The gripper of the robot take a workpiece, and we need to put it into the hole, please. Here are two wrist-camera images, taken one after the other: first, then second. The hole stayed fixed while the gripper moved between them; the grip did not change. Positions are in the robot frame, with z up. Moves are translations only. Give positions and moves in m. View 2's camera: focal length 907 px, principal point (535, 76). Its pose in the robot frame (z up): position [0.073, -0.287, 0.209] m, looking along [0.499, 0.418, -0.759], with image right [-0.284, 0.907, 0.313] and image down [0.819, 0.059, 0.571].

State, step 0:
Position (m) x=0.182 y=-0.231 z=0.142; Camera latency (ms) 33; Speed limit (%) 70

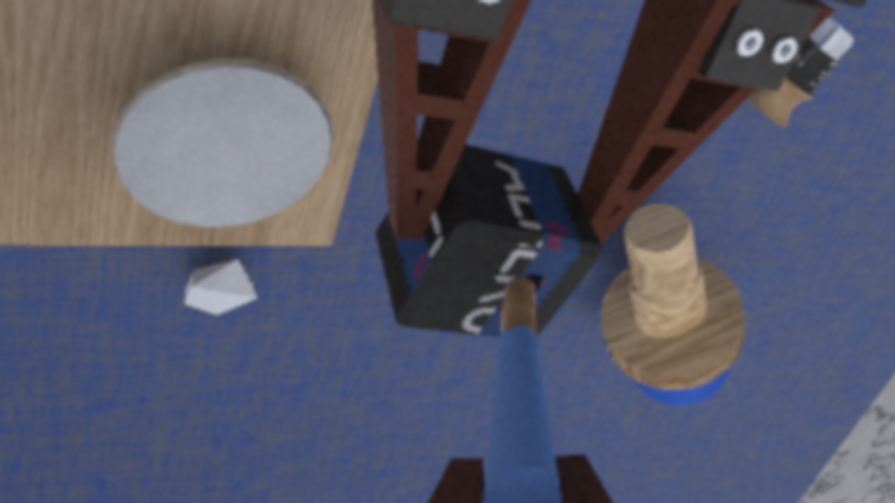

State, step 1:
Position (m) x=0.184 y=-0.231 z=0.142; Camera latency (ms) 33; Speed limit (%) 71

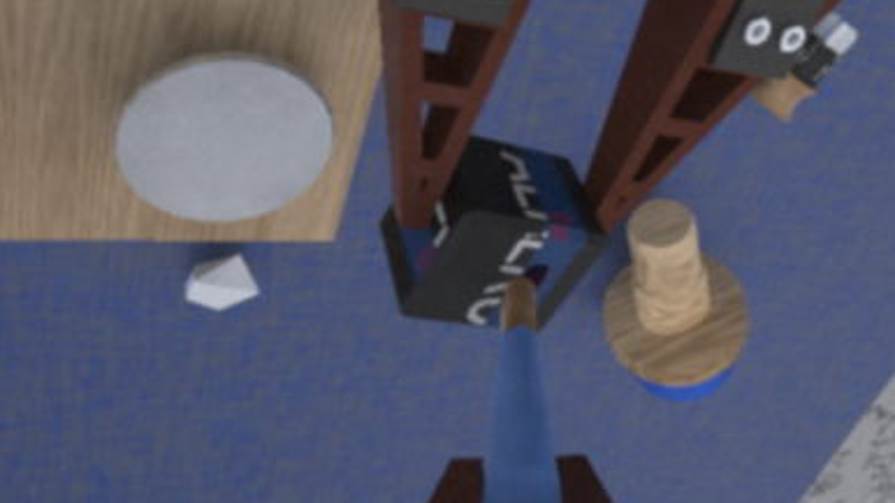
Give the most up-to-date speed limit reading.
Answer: 71%
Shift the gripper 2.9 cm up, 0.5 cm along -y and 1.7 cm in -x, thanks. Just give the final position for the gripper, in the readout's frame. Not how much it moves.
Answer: x=0.167 y=-0.236 z=0.171
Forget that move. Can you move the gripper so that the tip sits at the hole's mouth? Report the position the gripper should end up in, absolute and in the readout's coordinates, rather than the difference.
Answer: x=0.186 y=-0.227 z=0.137
